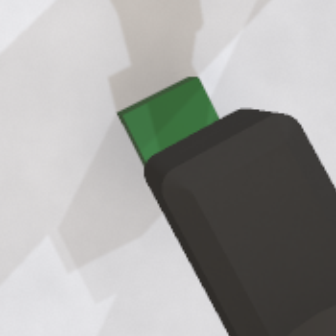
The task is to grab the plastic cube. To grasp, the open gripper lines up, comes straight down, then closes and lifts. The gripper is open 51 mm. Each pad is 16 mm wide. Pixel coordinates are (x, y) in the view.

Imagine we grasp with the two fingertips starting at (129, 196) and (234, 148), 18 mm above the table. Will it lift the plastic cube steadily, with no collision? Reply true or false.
true
